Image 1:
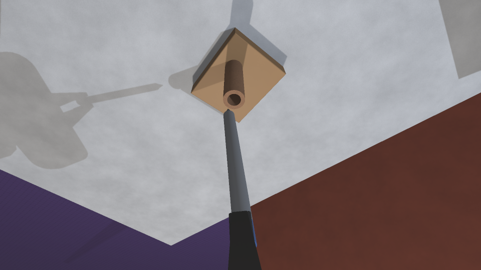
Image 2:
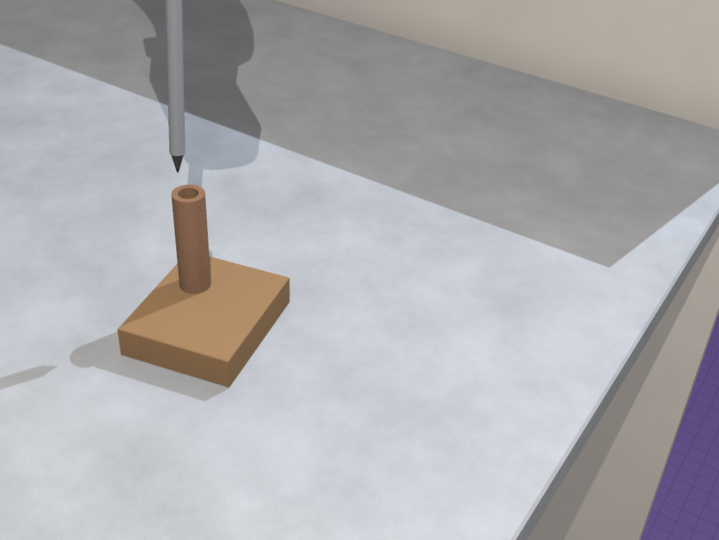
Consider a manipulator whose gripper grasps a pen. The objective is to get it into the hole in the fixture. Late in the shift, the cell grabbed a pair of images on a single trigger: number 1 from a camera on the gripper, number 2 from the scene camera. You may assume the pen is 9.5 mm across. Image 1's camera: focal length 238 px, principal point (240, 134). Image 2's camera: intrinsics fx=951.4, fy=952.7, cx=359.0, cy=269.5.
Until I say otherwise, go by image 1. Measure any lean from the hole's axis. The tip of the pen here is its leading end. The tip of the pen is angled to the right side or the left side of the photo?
It is angled to the left side.
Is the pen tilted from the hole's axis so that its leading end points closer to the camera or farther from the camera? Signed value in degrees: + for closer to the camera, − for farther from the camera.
-8.4
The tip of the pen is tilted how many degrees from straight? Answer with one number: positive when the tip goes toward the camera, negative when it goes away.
-8.4°
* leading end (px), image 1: (228, 109)
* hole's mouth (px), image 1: (234, 99)
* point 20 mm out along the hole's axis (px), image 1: (234, 111)
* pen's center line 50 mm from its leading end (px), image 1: (231, 138)
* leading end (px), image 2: (177, 172)
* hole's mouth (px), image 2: (188, 193)
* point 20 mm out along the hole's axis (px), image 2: (186, 165)
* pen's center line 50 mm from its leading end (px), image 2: (175, 94)
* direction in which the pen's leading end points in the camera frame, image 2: [-0.07, 0.88, 0.46]
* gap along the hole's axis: 16.1 mm
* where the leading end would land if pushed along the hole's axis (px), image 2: (179, 194)
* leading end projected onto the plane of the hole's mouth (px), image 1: (228, 99)
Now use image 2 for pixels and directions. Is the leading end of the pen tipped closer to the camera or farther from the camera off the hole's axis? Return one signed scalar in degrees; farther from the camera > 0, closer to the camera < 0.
-8.7
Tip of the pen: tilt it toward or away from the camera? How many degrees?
Away, 8.7°
